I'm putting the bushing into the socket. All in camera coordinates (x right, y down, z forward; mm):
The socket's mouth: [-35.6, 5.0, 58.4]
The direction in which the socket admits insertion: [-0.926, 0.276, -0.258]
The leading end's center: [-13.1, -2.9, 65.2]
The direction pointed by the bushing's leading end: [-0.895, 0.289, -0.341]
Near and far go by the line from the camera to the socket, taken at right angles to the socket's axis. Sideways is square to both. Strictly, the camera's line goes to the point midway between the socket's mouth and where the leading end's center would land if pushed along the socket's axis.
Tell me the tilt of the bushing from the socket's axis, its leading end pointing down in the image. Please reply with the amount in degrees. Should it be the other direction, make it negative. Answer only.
1
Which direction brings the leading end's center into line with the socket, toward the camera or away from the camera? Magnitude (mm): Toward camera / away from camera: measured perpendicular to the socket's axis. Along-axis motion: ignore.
toward, 0.6 mm
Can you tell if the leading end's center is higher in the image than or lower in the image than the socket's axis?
higher
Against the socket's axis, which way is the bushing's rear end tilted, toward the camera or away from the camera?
away
